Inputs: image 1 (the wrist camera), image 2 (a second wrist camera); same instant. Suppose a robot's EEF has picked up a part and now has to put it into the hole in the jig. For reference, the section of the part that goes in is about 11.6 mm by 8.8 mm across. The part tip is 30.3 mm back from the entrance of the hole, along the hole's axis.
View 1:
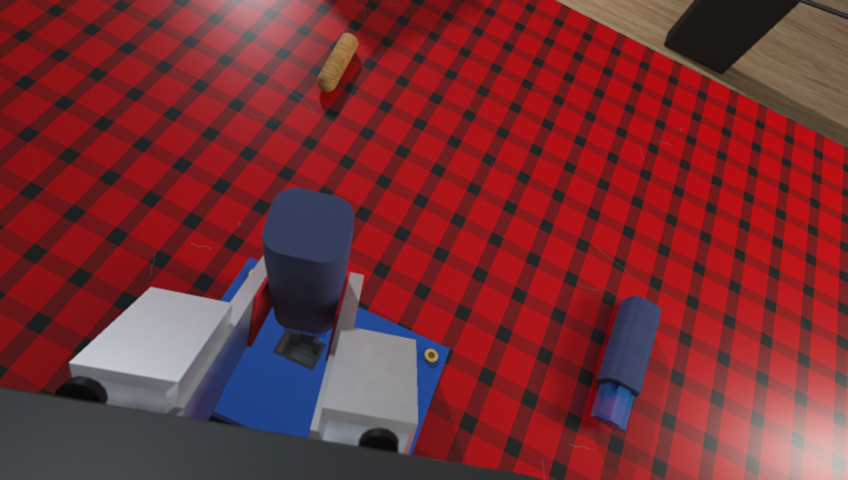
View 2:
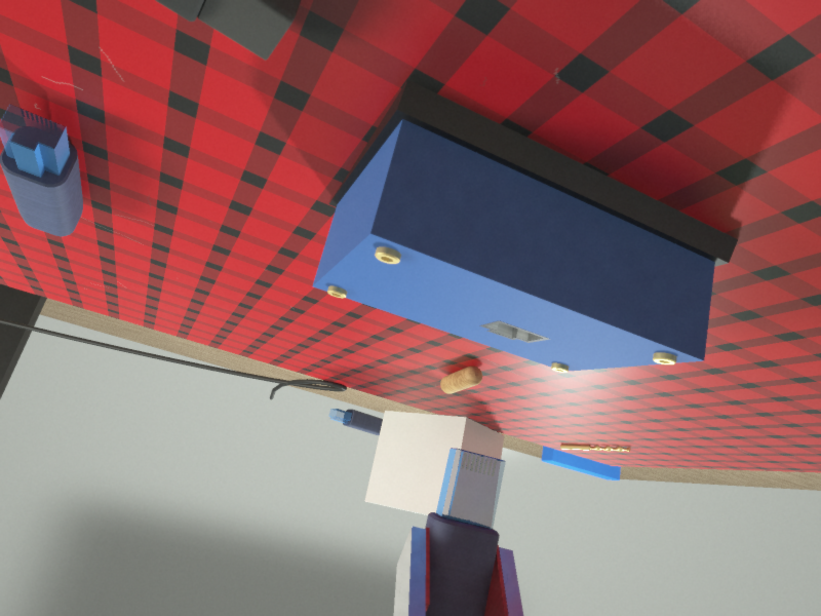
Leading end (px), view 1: (308, 323)
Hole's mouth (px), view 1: (299, 348)
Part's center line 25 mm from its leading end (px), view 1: (309, 289)
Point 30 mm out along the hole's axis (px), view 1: (298, 319)
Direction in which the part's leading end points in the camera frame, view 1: [-0.22, 0.47, 0.85]
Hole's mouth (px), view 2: (514, 332)
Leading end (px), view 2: (477, 453)
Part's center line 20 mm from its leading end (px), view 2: (458, 545)
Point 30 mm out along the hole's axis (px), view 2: (489, 455)
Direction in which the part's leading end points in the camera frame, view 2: [0.24, -0.94, 0.25]
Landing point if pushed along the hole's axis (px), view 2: (503, 328)
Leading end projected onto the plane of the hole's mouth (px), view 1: (308, 352)
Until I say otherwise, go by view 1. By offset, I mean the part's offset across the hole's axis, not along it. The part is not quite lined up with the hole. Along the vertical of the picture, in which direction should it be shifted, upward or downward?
Upward
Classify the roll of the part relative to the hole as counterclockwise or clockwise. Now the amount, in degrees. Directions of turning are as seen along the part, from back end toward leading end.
14 deg counterclockwise
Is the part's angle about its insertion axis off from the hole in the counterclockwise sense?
Yes.
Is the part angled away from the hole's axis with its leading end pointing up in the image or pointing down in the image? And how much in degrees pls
0 deg
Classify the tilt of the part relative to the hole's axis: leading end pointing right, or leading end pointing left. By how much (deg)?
0 deg
